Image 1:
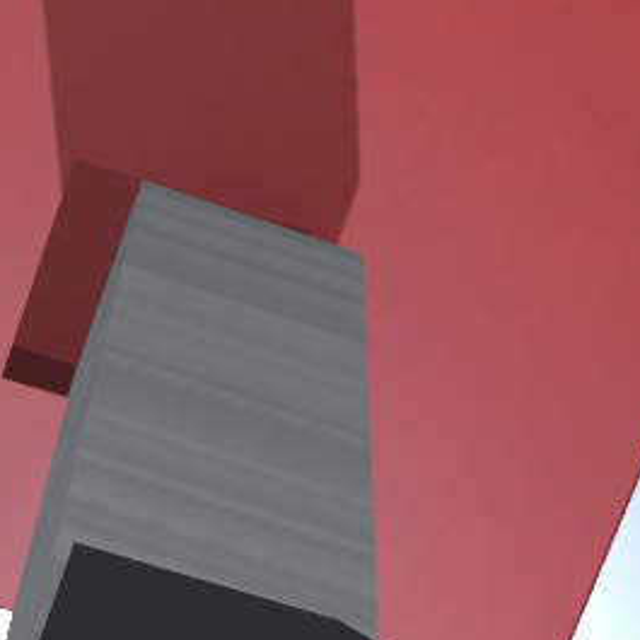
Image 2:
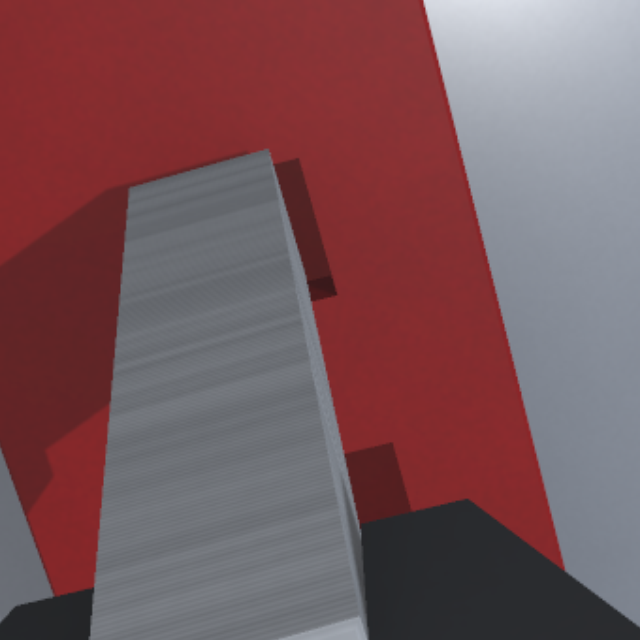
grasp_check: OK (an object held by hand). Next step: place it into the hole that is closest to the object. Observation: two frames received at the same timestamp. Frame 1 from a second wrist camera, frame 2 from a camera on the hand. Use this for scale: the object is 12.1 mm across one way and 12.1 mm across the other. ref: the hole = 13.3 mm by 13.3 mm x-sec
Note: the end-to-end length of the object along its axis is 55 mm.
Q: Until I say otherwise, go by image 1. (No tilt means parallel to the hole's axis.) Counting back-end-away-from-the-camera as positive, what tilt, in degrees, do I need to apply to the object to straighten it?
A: -2 degrees
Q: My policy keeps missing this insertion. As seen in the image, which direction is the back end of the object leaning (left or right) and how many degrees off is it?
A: Left, 5 degrees
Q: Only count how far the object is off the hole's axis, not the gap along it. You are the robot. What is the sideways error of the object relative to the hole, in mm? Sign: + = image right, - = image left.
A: +3 mm
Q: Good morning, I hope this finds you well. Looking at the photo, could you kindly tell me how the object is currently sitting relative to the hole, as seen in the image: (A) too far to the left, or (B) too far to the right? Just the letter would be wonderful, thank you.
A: B
